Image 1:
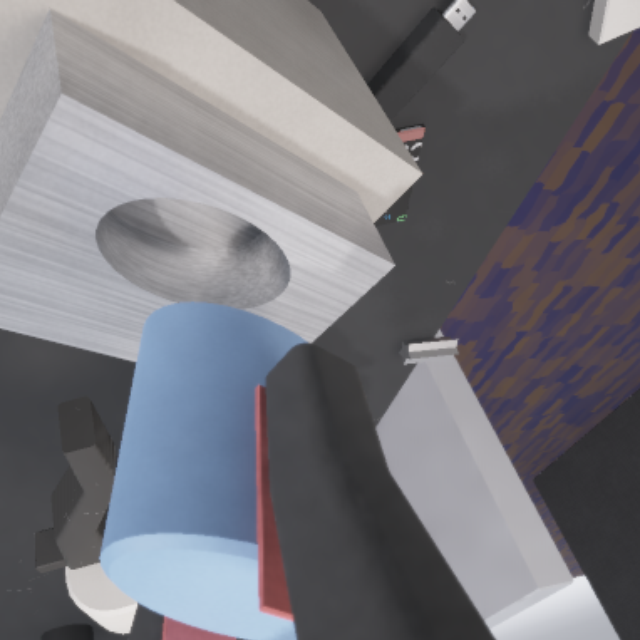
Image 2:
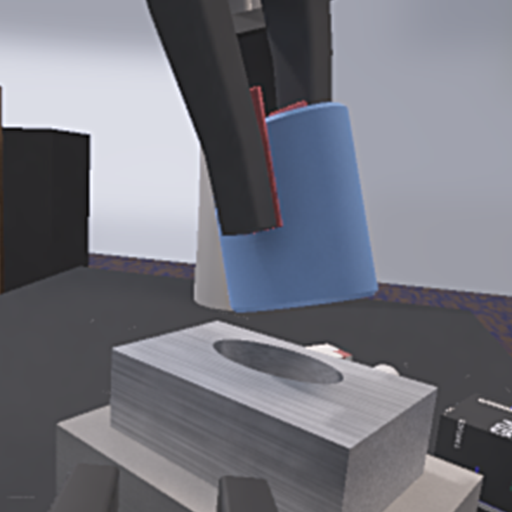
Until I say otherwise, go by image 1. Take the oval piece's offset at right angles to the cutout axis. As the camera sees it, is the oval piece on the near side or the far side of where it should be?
the far side

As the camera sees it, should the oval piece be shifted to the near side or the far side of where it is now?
the near side

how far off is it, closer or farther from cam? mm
farther, 8.8 mm

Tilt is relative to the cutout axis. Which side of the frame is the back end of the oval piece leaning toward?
Left

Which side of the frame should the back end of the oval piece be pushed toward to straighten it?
Right

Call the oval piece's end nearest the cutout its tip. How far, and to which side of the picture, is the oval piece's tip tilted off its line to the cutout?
11° to the right

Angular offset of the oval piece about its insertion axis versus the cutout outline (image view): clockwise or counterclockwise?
counterclockwise

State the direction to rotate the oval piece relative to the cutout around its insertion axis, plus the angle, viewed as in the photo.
clockwise, 4°

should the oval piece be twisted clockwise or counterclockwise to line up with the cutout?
clockwise

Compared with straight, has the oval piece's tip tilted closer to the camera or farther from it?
Farther from the camera.

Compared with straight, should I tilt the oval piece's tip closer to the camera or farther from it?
Closer to the camera.

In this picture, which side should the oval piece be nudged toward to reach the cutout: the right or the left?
It should be nudged toward the left.
